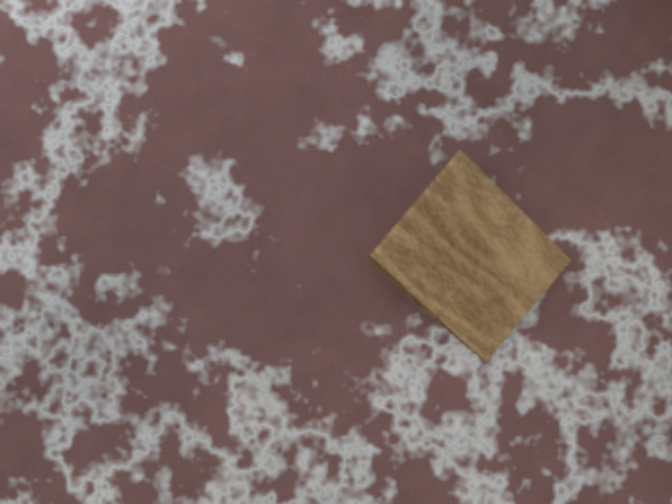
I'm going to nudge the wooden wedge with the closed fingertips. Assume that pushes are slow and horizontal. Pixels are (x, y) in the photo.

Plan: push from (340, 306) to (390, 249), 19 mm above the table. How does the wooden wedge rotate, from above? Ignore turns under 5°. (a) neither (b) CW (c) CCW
b
